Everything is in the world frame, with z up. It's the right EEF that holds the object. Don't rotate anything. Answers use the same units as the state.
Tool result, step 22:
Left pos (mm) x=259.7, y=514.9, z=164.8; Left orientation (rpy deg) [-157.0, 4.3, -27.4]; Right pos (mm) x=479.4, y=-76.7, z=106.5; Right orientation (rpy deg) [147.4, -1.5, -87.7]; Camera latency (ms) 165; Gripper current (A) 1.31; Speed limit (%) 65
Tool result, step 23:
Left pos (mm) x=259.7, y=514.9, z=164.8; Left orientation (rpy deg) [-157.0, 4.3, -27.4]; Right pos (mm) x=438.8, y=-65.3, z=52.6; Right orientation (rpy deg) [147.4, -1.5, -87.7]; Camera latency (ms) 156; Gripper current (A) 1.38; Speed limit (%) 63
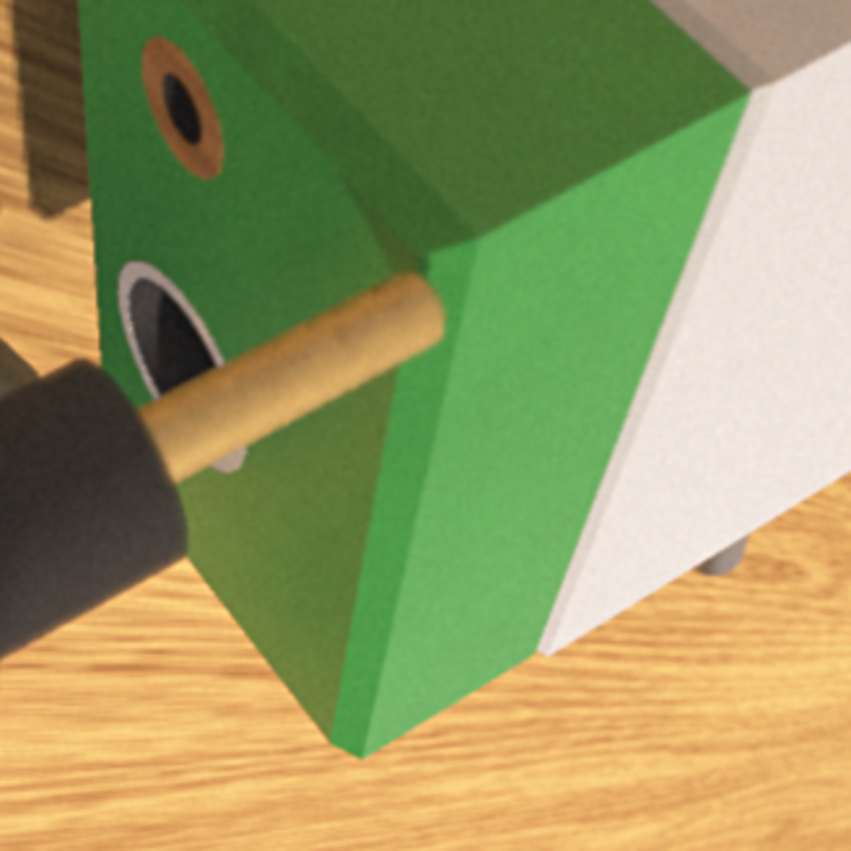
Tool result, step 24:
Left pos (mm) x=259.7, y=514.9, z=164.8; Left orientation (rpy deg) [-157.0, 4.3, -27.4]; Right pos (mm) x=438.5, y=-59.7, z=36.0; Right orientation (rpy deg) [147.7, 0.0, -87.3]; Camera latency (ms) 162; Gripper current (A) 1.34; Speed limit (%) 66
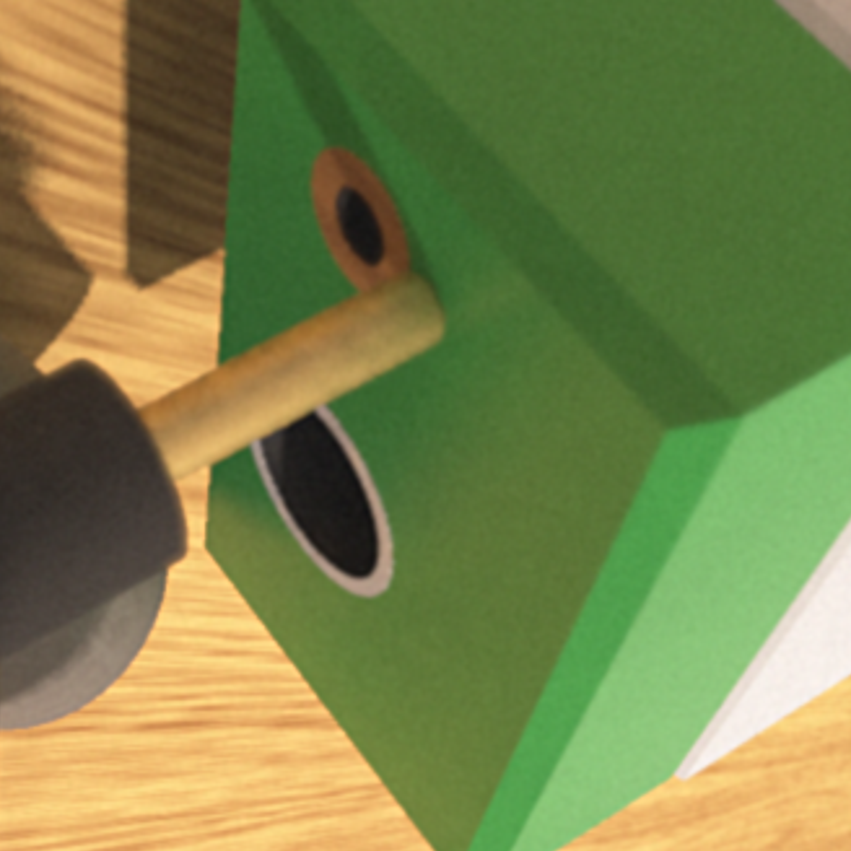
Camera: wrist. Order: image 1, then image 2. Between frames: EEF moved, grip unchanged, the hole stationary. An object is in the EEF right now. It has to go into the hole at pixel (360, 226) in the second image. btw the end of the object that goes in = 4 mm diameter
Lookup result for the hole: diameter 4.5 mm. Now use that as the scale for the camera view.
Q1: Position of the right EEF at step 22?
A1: x=479.4, y=-76.7, z=106.5
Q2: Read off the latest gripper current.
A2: 1.34 A
